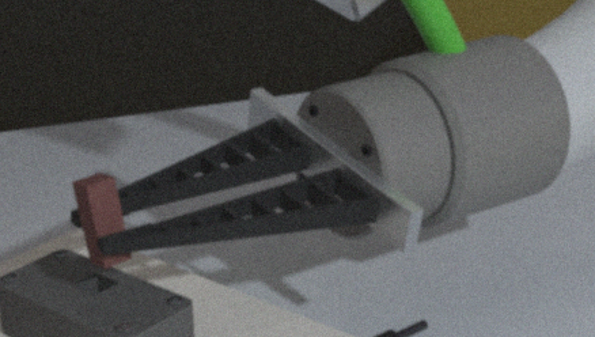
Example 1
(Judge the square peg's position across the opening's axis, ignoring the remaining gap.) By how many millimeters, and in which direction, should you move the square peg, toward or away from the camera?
8.5 mm away from the camera
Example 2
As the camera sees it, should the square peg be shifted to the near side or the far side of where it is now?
the far side
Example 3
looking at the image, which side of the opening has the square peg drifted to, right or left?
right
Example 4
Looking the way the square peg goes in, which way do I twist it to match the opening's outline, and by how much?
Counterclockwise, 13°
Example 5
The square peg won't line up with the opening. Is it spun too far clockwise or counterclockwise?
It's spun 13° too far clockwise.
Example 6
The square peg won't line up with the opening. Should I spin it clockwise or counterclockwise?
Spin it 13° counterclockwise.
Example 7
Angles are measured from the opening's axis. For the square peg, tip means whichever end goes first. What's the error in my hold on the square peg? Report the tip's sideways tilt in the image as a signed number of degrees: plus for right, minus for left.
7°
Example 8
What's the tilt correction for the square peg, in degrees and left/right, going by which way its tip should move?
7° left
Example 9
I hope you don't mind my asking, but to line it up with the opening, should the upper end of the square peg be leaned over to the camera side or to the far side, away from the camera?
Camera side
